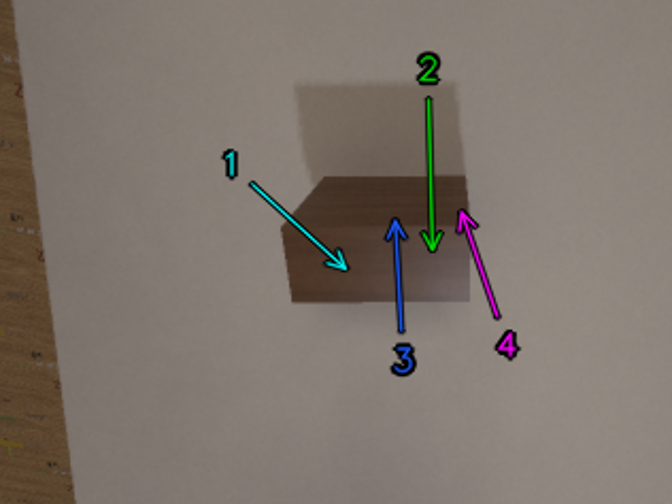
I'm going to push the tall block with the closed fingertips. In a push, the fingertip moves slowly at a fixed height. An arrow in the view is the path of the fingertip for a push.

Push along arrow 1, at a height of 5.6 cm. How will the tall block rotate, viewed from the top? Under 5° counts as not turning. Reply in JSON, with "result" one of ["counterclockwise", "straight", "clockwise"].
{"result": "counterclockwise"}
